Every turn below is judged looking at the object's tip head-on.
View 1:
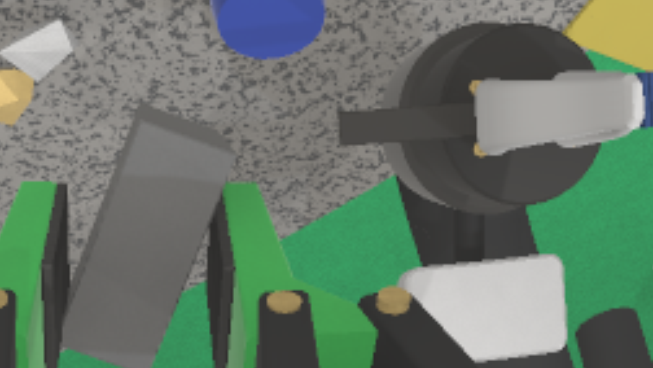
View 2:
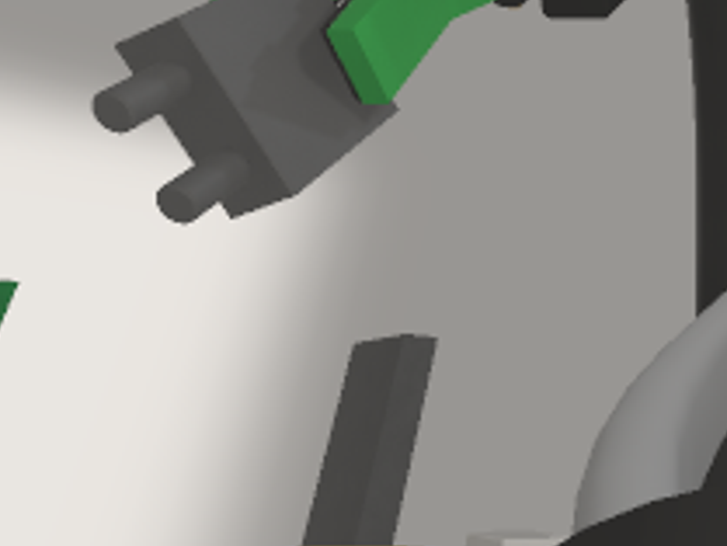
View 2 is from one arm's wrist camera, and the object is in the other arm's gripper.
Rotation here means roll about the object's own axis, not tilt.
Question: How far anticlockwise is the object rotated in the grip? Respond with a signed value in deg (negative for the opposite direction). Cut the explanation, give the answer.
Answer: 20
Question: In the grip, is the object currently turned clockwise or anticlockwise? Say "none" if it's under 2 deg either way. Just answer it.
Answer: anticlockwise
